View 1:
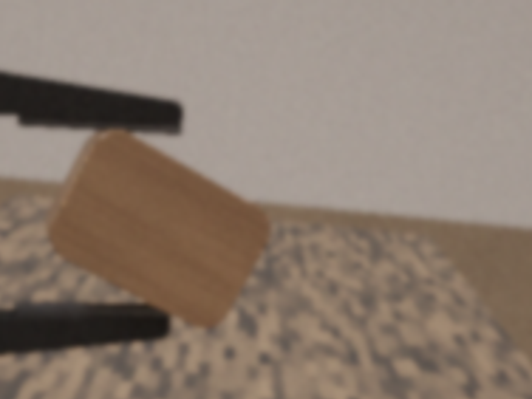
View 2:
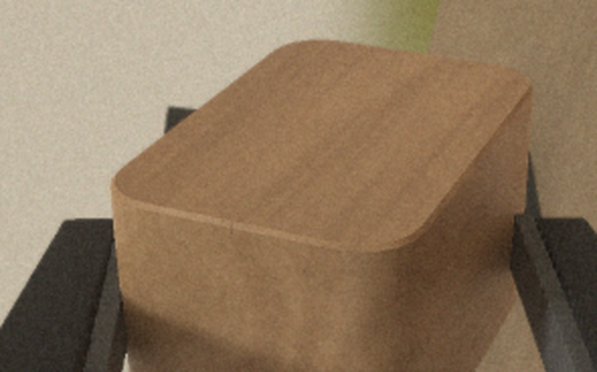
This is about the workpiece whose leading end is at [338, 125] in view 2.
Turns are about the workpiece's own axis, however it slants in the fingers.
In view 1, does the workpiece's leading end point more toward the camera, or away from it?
toward
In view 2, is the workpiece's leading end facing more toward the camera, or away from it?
toward
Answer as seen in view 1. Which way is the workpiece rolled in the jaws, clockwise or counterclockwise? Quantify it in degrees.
clockwise, 26°
